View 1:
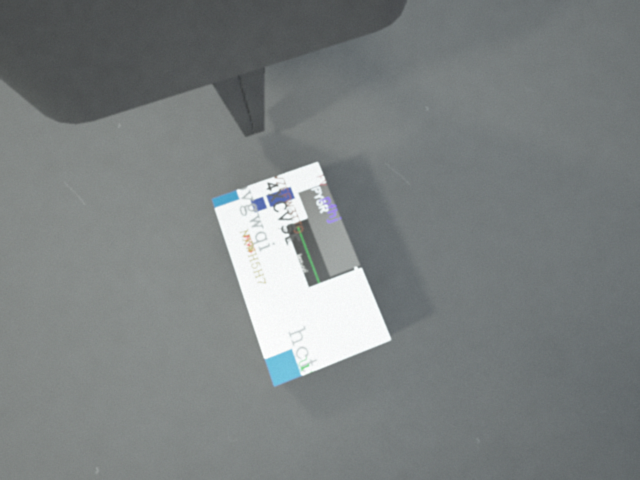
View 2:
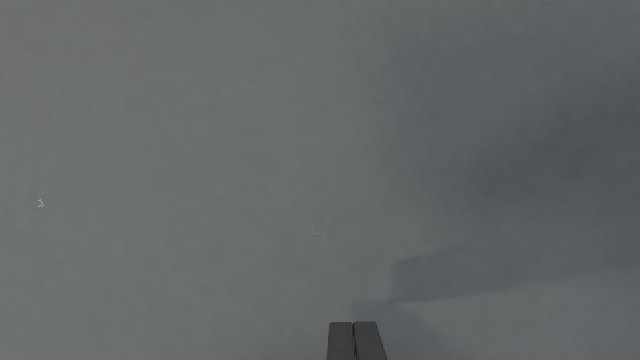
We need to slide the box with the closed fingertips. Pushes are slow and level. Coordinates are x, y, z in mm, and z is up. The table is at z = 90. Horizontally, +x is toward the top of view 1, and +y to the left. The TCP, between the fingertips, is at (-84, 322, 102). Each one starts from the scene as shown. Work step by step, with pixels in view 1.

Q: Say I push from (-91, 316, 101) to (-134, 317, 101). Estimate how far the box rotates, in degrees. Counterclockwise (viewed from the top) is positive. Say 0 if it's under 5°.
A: Center of mass: (298, 270)
Path: (262, 137) to (256, 220)
Looking along the push, its line passes 21 mm right of the center of mass.
Pushing on the right turns it counterclockwise.
Answer: 8

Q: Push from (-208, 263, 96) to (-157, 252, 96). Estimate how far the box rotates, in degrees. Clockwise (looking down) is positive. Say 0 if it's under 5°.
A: Center of mass: (298, 270)
Path: (375, 385) to (395, 271)
Looking along the push, its line passes 44 mm right of the center of mass.
Pushing on the right turns it counterclockwise.
Answer: -34

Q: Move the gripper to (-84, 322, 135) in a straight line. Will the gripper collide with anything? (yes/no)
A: Path of the gripper's tip: (250, 122) to (238, 81)
Height above the table: 12 mm to 45 mm
Nothing is in the way.
Answer: no
